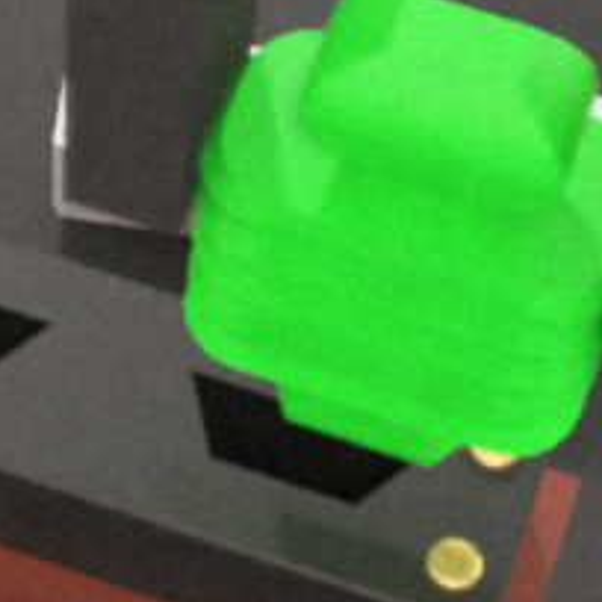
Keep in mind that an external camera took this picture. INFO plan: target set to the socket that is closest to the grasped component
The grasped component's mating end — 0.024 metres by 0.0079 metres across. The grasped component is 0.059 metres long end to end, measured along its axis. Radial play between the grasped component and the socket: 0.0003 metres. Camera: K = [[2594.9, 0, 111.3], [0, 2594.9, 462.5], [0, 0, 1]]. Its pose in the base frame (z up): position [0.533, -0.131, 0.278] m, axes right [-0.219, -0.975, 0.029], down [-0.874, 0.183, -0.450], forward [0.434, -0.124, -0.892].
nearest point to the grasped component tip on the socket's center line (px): (306, 394)
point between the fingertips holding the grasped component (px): (414, 229)
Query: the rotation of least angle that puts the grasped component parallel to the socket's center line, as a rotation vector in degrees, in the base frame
[0, 0, 0]
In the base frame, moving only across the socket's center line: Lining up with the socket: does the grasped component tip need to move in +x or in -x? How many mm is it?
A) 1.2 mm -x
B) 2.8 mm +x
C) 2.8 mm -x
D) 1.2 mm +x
B
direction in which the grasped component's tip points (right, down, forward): [-0.03, 0.45, 0.89]
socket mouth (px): (296, 445)
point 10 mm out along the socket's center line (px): (306, 397)
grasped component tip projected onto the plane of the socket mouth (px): (357, 460)
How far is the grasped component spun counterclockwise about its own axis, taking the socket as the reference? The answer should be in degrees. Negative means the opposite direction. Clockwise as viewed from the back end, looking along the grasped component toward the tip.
-0.2
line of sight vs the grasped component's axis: 28.9°
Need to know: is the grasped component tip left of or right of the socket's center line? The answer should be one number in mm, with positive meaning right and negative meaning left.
6.1
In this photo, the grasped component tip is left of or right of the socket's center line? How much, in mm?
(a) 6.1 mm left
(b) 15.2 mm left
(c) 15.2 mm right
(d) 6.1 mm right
d
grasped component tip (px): (369, 409)
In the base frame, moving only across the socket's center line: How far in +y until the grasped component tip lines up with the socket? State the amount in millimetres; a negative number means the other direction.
5.4
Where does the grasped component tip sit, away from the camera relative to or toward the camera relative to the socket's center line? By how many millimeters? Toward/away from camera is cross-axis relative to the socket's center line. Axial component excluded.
toward, 0.1 mm
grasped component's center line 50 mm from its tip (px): (446, 105)
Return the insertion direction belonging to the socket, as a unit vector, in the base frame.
[0.00, 0.00, -1.00]
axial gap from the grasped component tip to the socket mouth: 10.6 mm
